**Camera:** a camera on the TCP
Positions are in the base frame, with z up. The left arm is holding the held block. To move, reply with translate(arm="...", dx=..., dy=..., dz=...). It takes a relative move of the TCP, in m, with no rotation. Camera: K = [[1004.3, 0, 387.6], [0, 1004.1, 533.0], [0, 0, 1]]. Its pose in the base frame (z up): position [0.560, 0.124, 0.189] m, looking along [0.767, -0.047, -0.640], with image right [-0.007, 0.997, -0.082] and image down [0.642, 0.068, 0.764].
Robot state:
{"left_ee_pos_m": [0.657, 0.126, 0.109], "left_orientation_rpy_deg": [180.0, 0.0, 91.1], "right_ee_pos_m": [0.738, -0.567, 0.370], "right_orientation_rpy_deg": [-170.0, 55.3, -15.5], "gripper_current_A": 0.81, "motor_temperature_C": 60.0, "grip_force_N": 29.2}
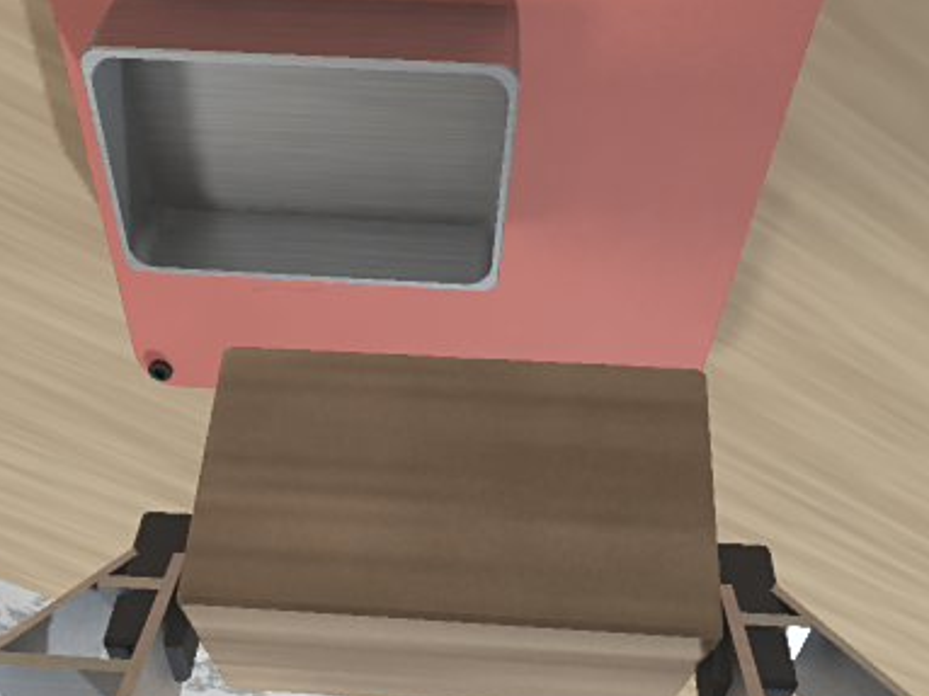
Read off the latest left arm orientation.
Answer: [180.0, 0.0, 91.1]

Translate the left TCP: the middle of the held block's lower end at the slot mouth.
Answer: translate(arm="left", dx=-0.006, dy=-0.027, dz=-0.049)
